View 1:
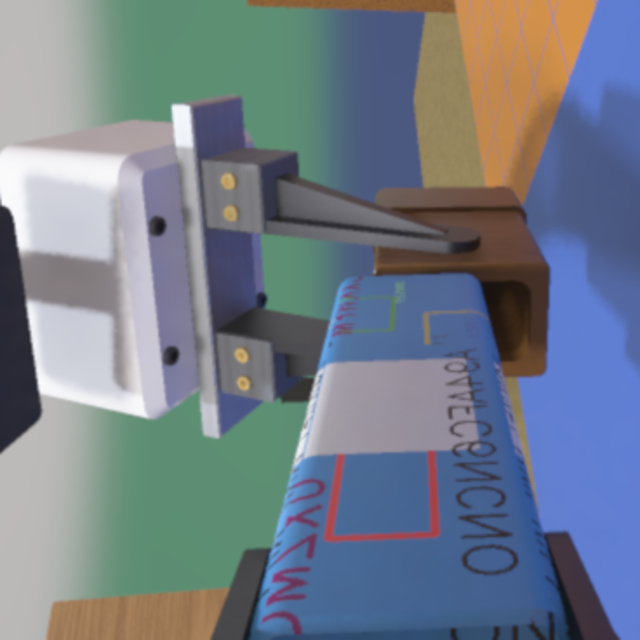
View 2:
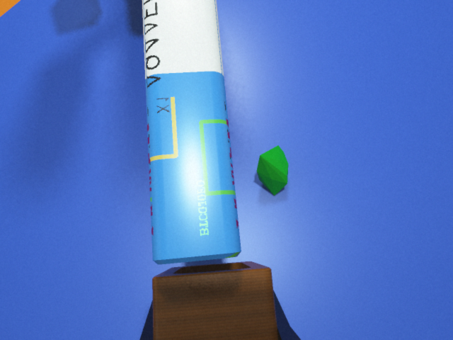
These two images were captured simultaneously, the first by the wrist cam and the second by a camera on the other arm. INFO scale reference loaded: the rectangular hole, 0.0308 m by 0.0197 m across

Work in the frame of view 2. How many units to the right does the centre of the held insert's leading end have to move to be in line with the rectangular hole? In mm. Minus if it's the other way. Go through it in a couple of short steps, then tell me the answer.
Tip at (198, 258), rectangular hole at (212, 267)
Gap along the axis ≈ 3.2 mm
Pushed straight in, it lands at (199, 271)
Its miss has a component of 12.7 px to the left
Scale that way ≈ 3.73 px/mm
Offset = 12.7 / 3.73 = 3.4 mm
So: 3.4
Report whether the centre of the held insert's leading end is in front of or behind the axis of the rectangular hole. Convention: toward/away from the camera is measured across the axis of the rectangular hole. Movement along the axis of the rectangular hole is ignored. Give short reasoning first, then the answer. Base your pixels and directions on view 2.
View 2: tip at (198, 258), rectangular hole at (212, 267)
View 1: tip at (410, 316), rectangular hole at (462, 322)
Let g be the gap along the axis, d the offset away from view 2's camera, and s the offset to the right in view 2
s ≈ -3.4 mm
In view 2 it looks 2.6 mm out along the axis: 1.0 g + 0.06 d = 2.6
In view 1 it looks -10.7 mm across the axis (right is positive): 0.99 d - 0.16 s = -10.7
Solving: g = 3.3 mm, d = -11.4 mm
So: In front
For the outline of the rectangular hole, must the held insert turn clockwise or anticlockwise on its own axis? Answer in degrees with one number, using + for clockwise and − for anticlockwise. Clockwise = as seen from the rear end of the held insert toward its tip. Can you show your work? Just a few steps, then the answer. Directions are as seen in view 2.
Across its tip, its midline runs from (164, 261) to (232, 254)
Matched to the rectangular hole, that would run from (164, 261) to (233, 254)
So it's rolled about 1° anticlockwise
So: 1
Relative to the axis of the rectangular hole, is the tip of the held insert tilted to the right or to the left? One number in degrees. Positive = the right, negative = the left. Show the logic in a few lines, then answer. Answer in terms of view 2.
Tip at (198, 258)
50 mm back along its center line: (186, 78)
If it were straight, that would be at (189, 79)
The difference has a component of 3.4 px to the left
At about 3.48 px/mm, that's 3.4 / 3.48 = 1.0 mm
Its rear end leans asin(1.0 / 50) = 1° that way, so its tip points to the right
So: 1
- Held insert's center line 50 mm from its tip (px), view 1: (410, 436)
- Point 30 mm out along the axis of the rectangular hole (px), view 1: (474, 387)
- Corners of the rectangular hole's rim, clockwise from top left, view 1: (392, 282), (532, 279), (529, 361), (393, 364)
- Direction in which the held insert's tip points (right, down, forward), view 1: [-0.04, -0.26, 0.97]
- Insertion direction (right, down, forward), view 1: [-0.05, -0.28, 0.96]
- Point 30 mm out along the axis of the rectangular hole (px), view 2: (205, 166)
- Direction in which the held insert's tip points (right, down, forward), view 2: [0.09, 0.97, -0.22]
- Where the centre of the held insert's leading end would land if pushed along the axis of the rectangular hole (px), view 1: (410, 310)
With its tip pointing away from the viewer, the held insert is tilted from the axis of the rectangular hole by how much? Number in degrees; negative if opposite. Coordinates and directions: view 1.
1
